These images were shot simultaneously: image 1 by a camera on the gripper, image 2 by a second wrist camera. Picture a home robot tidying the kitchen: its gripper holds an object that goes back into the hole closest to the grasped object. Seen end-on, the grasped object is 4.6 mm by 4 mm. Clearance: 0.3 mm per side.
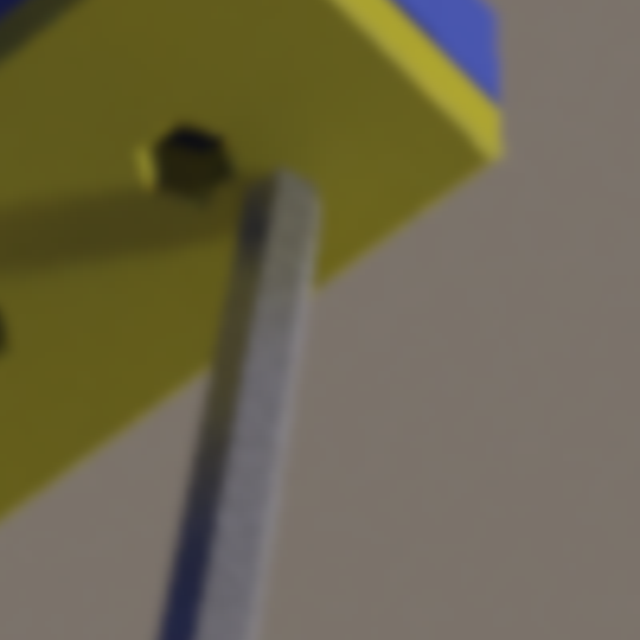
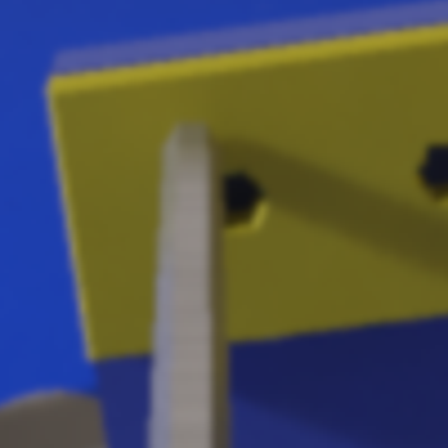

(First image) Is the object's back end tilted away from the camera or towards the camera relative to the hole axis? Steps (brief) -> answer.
Leading end at (283, 201)
30 mm back along its center line: (227, 527)
If it were straight, that would be at (263, 577)
The difference has a component of 44.6 px towards the camera
At about 17.24 px/mm, that's 44.6 / 17.24 = 2.6 mm
Its back end leans asin(2.6 / 30) = 5° that way, so its leading end points away from the camera
=> towards
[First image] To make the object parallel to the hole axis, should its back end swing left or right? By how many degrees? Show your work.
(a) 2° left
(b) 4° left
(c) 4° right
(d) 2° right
Leading end at (283, 201)
30 mm back along its center line: (227, 527)
If it were straight, that would be at (263, 577)
The difference has a component of 40.3 px left
At about 21.2 px/mm, that's 40.3 / 21.2 = 1.9 mm
Its back end leans asin(1.9 / 30) = 4° that way, so its leading end points right
=> c
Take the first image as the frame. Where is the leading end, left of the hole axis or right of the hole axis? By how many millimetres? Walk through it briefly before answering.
Leading end at (283, 201), hole at (188, 165)
Gap along the axis ≈ 0.3 mm
Pushed straight in, it lands at (284, 198)
Its miss has a component of 98.0 px right
Scale that way ≈ 17.47 px/mm
Offset = 98.0 / 17.47 = 5.6 mm
=> right, 5.6 mm
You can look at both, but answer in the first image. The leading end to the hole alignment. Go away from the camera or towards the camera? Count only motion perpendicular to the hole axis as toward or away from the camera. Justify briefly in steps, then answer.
The first image: leading end at (283, 201), hole at (188, 165)
The second image: leading end at (192, 146), hole at (233, 201)
Let g be the gap along the axis, d the offset away from the first image's camera, and s the offset to the right in the first image
s ≈ 5.6 mm
In the first image it looks 1.4 mm out along the axis: 0.56 g + 0.83 d - 0.02 s = 1.4
In the second image it looks -4.8 mm out along the axis: 0.26 g - 0.71 d - 0.66 s = -4.8
Solving: g = 0.3 mm, d = 1.6 mm
=> towards
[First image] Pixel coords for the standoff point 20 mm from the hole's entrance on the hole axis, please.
(163, 395)
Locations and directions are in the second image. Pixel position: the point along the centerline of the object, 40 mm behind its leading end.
(191, 361)
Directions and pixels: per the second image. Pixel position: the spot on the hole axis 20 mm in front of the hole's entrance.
(239, 273)
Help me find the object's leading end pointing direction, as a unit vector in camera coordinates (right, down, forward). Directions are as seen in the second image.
[0.00, -0.31, 0.95]
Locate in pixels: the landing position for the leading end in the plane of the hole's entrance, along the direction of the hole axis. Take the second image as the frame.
(192, 145)
